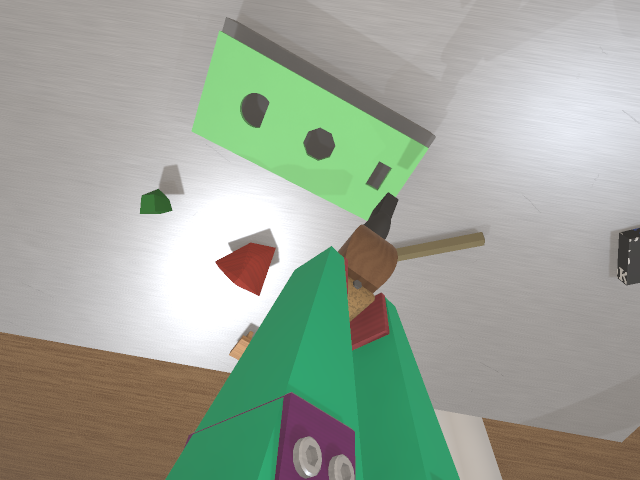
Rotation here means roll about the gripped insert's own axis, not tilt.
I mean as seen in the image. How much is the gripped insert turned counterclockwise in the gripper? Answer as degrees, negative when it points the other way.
21
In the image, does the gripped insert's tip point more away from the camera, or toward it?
away
